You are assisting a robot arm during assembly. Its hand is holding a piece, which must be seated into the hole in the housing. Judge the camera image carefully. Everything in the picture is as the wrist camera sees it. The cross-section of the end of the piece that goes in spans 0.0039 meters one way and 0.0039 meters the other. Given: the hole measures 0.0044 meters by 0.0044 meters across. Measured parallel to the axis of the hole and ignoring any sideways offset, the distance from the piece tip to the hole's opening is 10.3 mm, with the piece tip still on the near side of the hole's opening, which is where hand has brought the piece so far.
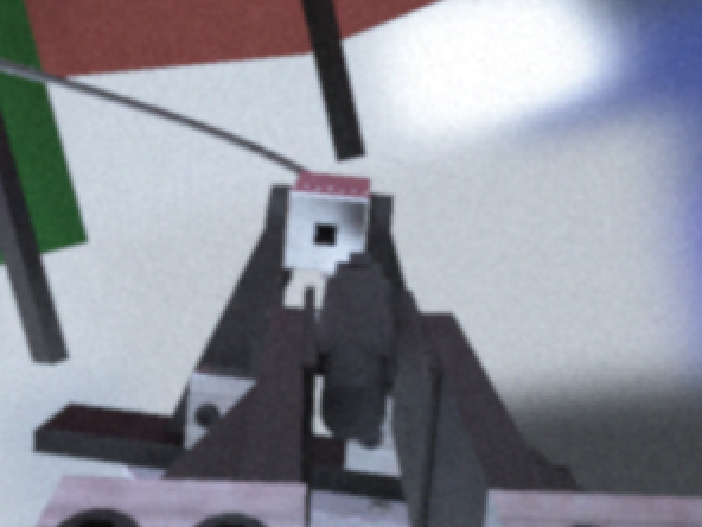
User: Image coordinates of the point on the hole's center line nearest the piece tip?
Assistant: (321, 248)
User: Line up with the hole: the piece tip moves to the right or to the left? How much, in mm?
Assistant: Left, 7.5 mm
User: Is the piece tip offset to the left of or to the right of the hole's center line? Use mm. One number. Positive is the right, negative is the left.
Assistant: 7.5
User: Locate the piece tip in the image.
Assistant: (359, 261)
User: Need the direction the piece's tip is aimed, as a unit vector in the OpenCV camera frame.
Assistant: [0.09, -0.28, 0.96]
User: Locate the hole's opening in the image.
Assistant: (325, 234)
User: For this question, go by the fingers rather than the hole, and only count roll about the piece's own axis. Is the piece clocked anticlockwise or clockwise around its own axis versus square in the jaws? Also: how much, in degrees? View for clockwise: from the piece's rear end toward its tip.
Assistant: Unclear from this view: probably between 9.0° clockwise and 21.0° anticlockwise. A closer look or another angle would help.
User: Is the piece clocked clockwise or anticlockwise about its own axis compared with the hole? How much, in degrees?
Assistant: Hard to tell from this view: probably between 17.0° clockwise and 13.0° anticlockwise. I'd look again from closer, or from another side.
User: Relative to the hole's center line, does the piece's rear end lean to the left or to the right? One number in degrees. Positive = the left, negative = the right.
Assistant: -1.2
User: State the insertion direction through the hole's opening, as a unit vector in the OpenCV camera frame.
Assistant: [0.11, -0.29, 0.95]
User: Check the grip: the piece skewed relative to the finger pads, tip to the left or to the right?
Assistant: Right
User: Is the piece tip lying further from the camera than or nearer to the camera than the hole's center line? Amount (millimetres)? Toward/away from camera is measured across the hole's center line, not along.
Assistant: Further, 0.9 mm
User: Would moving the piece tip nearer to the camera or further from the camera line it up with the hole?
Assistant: Nearer
